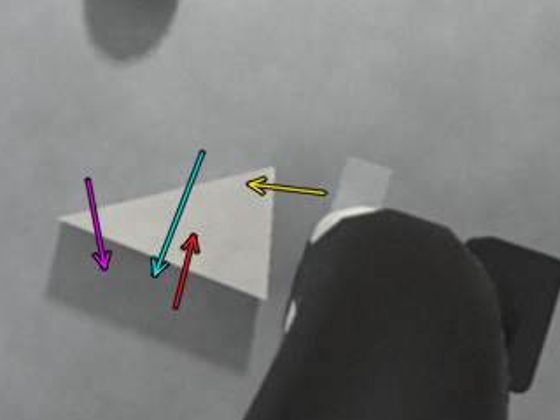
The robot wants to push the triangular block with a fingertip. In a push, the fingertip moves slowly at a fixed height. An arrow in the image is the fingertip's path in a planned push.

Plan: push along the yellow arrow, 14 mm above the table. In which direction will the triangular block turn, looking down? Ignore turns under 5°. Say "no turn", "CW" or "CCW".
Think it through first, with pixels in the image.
The push goes from [324, 193] to [249, 184].
In the image, it goes mostly left.
The center of mass is at [197, 228].
The push's line passes above the center of mass.
Pushing left, above the center of mass, turns it counterclockwise.
Answer: CCW
